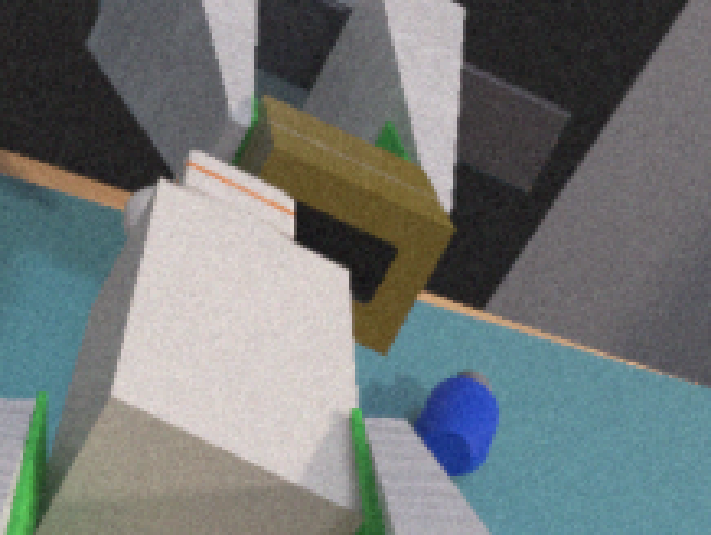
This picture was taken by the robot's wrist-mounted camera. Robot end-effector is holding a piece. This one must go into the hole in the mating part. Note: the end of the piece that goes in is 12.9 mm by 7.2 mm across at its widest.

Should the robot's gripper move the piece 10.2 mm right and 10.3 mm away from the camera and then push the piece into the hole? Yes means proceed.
No. Swing the piece's tail end 5° right and 4° toward the camera, pivoting on its tip. Then make that move, and push it straight in.
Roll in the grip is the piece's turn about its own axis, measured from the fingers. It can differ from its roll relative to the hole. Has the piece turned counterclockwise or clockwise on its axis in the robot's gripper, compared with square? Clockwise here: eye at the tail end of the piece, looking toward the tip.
clockwise
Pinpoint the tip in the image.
[228, 192]
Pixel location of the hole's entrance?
[330, 252]
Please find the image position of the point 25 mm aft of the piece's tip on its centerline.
[217, 295]
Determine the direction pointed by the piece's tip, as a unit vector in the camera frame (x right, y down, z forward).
[0.10, -0.28, 0.95]
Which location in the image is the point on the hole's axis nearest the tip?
[333, 262]
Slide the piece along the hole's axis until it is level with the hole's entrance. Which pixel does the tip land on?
[228, 183]
